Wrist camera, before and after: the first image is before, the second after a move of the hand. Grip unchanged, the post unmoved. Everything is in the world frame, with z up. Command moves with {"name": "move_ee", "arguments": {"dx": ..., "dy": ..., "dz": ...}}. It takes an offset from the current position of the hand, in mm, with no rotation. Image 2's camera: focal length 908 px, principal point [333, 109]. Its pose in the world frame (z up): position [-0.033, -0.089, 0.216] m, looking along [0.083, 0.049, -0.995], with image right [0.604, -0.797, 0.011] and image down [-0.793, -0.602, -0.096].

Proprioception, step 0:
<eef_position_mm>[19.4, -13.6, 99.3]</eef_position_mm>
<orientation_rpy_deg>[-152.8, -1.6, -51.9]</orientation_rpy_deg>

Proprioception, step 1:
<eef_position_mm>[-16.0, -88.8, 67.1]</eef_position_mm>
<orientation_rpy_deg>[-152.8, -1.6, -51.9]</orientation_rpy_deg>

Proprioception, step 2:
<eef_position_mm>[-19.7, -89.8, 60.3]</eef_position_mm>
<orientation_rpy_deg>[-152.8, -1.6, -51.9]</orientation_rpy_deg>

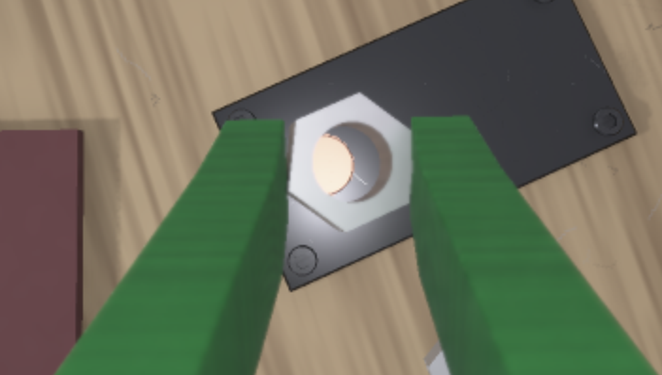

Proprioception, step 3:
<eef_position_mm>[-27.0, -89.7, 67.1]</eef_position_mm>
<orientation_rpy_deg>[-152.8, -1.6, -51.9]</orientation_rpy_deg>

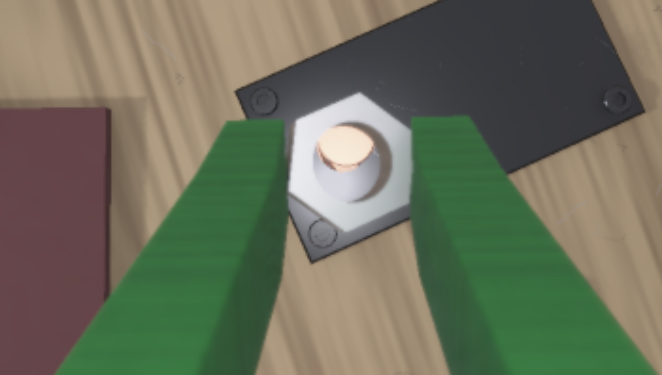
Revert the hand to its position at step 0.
{"name": "move_ee", "arguments": {"dx": 46.4, "dy": 76.1, "dz": 32.2}}
